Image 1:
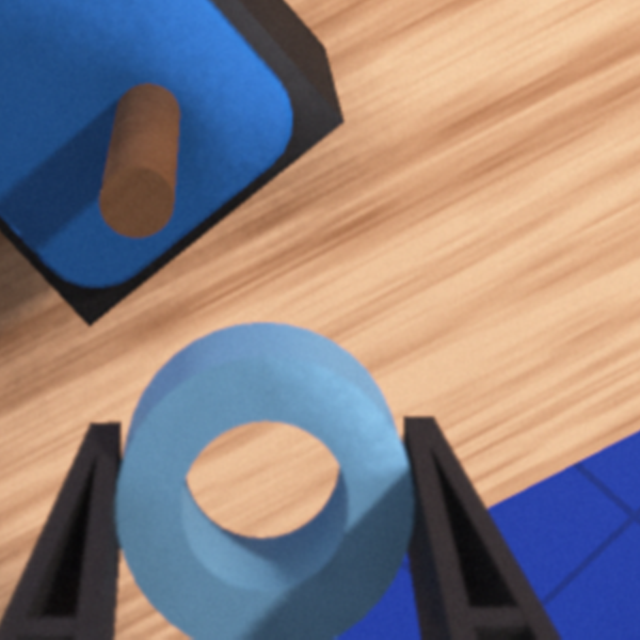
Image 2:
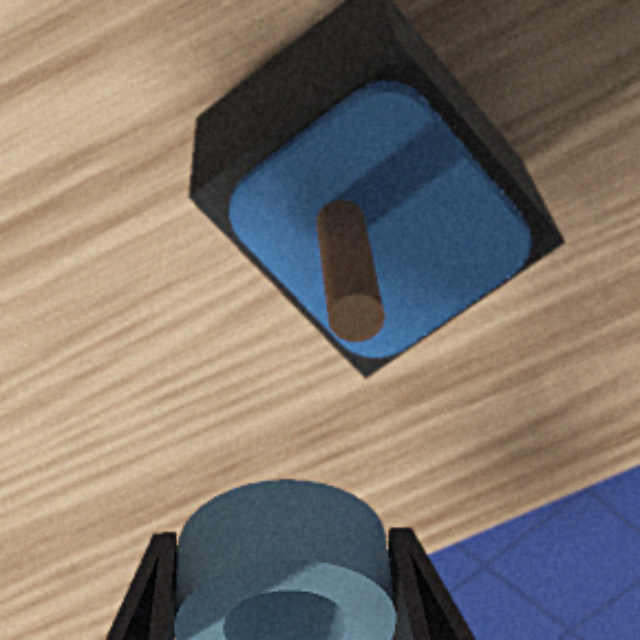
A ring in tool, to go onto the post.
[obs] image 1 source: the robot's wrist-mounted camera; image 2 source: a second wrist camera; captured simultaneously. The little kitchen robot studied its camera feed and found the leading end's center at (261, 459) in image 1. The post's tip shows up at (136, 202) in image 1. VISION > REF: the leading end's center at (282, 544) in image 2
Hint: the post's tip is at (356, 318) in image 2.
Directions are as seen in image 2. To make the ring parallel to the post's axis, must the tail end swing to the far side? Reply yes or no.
No
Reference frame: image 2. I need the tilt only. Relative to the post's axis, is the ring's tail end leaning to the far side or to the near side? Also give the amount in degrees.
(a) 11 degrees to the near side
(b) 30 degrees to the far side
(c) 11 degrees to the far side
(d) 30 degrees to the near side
c
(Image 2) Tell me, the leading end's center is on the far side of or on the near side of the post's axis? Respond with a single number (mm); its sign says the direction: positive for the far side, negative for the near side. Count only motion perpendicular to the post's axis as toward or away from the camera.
-4.8
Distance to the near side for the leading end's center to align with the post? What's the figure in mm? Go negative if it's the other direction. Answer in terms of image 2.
-4.8
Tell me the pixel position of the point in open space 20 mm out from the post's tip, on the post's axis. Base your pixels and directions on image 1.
(128, 268)
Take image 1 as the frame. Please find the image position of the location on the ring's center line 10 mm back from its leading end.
(264, 501)
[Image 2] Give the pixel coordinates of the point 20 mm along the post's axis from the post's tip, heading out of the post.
(368, 389)
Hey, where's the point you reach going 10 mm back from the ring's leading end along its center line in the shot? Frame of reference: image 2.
(285, 618)
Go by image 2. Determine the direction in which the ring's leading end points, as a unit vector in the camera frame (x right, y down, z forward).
[-0.04, -0.57, 0.82]
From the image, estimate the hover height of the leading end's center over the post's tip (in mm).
55.6
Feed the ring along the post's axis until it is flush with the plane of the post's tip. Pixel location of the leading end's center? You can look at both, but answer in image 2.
(272, 303)
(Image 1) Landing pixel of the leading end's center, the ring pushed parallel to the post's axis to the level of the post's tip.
(248, 224)
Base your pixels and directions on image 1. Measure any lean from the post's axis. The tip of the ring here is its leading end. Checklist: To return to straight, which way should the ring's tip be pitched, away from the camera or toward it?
The tip should be pitched 11° toward the camera.
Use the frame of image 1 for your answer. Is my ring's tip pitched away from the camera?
Yes.
